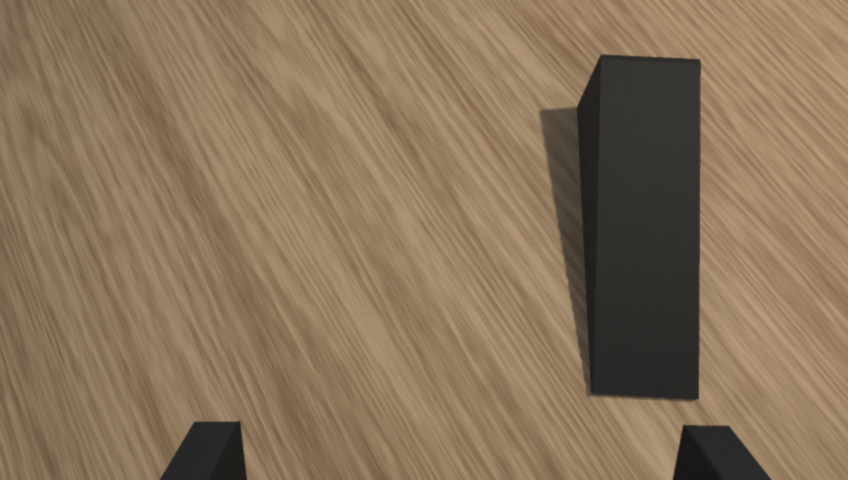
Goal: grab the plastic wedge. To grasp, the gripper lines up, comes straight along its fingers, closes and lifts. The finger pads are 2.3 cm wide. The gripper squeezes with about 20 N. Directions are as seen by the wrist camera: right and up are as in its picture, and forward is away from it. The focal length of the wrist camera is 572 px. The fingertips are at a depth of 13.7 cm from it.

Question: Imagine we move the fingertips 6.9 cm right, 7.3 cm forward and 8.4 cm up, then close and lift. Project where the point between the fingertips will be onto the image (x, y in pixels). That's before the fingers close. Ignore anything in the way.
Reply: (635, 154)

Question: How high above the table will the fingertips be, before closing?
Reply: 2.0 cm

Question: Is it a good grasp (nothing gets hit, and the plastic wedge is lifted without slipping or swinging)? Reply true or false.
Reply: true

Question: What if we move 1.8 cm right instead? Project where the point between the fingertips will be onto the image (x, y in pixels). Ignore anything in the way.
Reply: (534, 462)

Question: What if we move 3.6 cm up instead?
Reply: (460, 310)

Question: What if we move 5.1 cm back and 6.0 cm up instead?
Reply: (482, 195)

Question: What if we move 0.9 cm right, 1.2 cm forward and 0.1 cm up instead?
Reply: (493, 438)

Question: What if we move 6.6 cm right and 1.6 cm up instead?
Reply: (737, 395)
